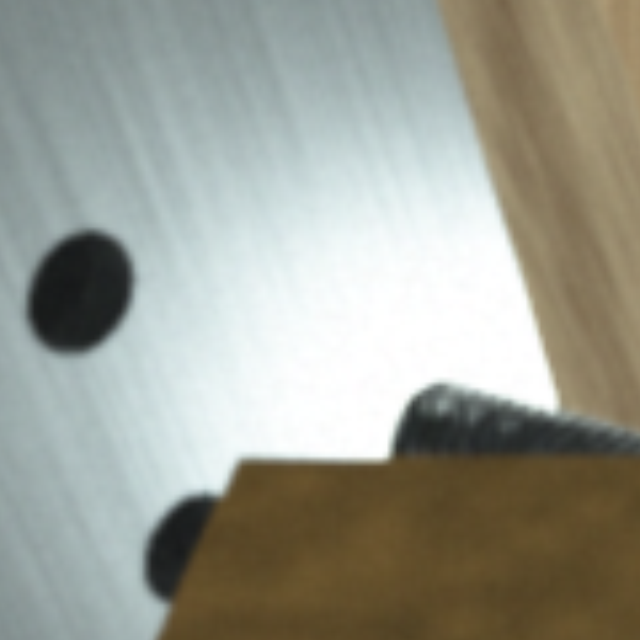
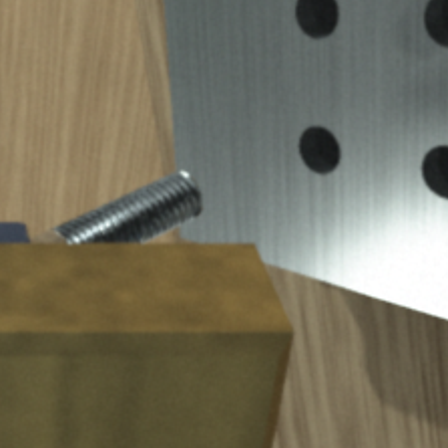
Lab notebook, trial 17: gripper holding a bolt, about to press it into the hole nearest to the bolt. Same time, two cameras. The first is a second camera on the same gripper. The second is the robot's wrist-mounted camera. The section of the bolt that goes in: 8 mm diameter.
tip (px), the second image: (186,194)
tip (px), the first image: (431,439)
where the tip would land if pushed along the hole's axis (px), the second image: (315,143)
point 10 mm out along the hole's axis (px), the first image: (182,335)
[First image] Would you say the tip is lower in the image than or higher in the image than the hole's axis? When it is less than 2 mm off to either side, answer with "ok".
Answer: ok
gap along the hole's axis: 31.3 mm
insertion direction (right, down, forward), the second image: [0.81, -0.29, 0.51]
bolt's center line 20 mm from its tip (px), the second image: (87,241)
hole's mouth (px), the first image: (81,293)
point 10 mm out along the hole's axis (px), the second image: (280,165)
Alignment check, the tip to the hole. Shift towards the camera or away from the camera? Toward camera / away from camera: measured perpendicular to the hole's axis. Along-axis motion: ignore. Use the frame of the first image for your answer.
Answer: towards
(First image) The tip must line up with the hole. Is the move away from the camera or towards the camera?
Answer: towards
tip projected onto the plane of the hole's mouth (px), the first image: (95,298)
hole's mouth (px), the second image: (319,150)
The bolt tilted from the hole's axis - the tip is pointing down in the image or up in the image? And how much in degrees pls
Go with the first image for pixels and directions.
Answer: down, 4 degrees
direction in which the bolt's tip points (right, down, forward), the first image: [-0.82, -0.21, 0.54]
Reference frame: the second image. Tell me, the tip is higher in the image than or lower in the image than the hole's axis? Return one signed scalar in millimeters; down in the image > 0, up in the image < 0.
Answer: -1.2
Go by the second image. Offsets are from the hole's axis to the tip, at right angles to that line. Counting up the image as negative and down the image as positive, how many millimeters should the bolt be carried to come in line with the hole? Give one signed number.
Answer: +1.2 mm
